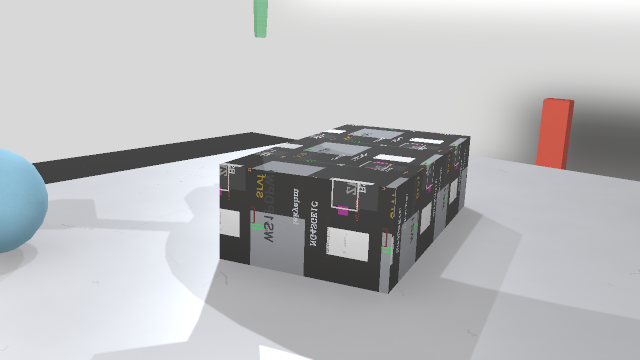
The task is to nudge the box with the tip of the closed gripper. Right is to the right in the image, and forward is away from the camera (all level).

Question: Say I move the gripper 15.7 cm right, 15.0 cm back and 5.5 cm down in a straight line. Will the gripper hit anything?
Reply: No.
